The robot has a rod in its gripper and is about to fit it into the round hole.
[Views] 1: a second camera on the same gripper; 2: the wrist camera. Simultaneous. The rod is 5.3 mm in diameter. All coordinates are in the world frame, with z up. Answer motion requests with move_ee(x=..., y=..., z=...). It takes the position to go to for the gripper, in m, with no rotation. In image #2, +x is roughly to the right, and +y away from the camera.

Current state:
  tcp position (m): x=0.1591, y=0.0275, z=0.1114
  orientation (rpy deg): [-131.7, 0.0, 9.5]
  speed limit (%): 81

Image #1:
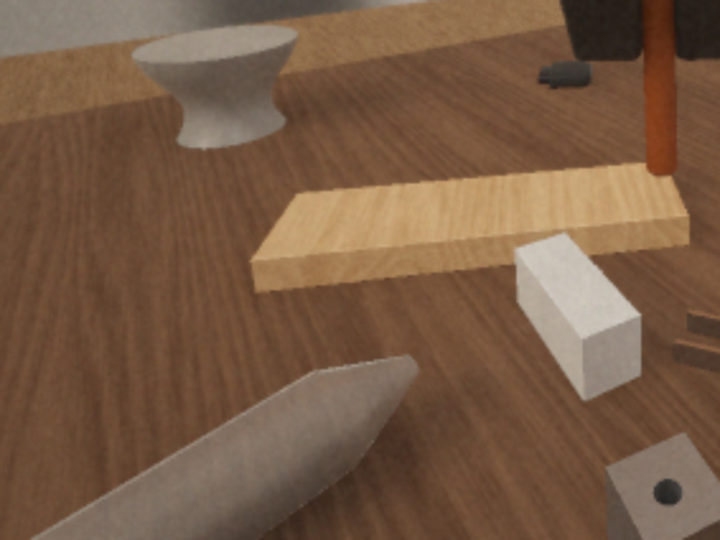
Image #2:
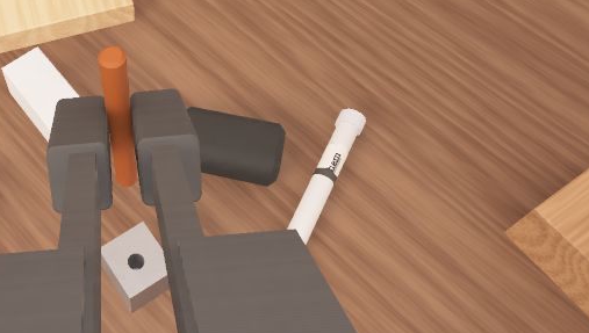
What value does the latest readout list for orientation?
[-131.7, 0.0, 9.5]

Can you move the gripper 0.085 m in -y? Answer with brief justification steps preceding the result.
Now at x=0.1591, y=0.0275, z=0.1114
Move by x=0.0000, y=-0.0850, z=0.0000
x: 0.1591 + 0.0000 = 0.1591
y: 0.0275 - 0.0850 = -0.0575
z: 0.1114 + 0.0000 = 0.1114
Answer: move_ee(x=0.1591, y=-0.0575, z=0.1114)

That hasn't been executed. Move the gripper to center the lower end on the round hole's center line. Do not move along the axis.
move_ee(x=0.1598, y=0.0276, z=0.1114)
